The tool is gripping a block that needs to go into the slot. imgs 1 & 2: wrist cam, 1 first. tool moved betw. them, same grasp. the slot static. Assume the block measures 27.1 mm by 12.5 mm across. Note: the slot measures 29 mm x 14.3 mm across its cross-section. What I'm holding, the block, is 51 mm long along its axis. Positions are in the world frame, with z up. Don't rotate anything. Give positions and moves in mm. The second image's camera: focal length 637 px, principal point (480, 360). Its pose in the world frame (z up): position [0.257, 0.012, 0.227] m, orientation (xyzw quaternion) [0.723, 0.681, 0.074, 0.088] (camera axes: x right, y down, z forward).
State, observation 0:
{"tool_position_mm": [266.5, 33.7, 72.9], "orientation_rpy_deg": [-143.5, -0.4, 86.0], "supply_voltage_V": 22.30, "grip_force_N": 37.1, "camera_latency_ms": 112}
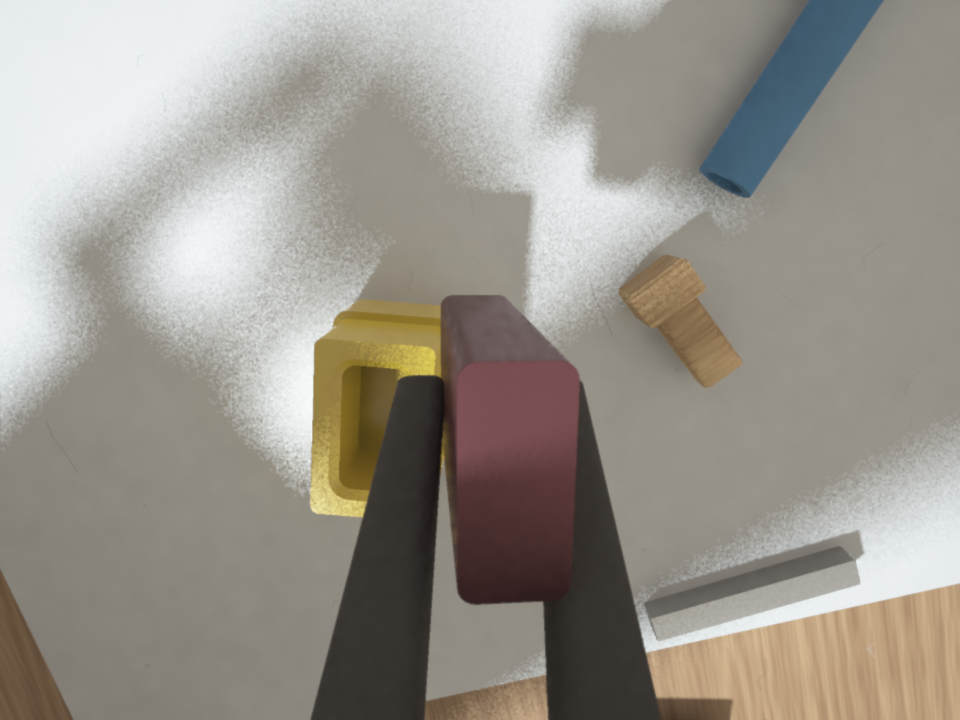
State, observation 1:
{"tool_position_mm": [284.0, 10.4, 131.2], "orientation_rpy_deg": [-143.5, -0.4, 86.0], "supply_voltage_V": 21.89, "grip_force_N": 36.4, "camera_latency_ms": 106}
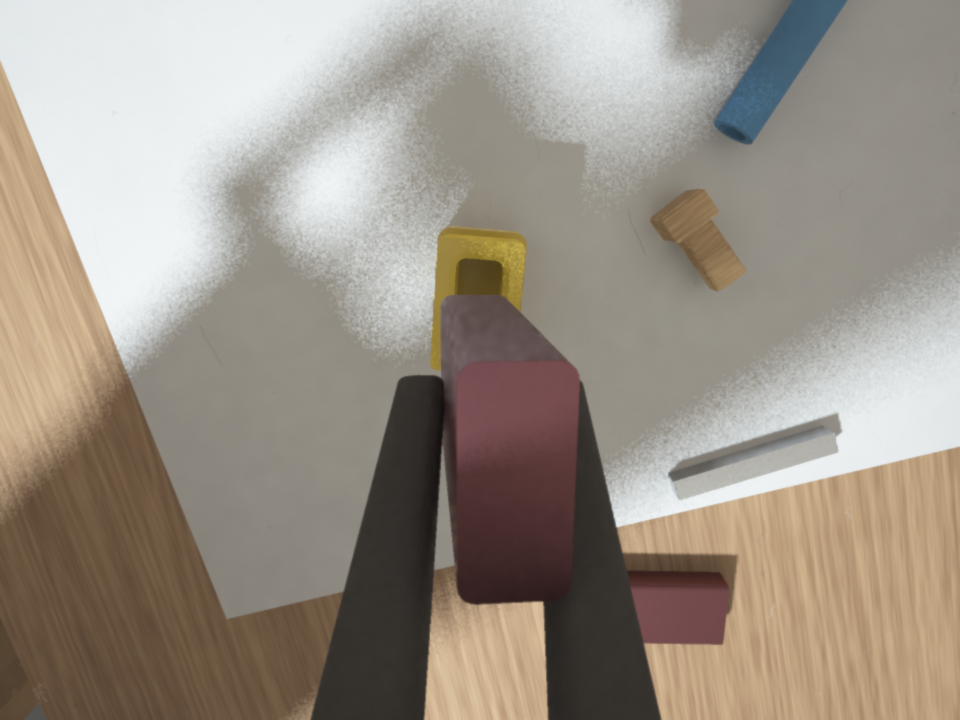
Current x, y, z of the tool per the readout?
[284.0, 10.4, 131.2]
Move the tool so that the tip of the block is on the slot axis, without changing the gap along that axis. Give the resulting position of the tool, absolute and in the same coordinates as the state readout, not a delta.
[284.4, 9.4, 131.2]
